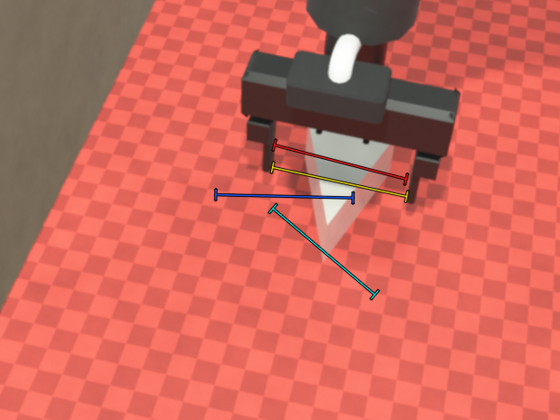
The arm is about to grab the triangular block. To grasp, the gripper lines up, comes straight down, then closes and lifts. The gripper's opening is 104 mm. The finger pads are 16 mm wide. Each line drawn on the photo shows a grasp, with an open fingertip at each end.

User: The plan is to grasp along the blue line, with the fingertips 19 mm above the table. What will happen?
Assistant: A finger hits the triangular block on the way in.
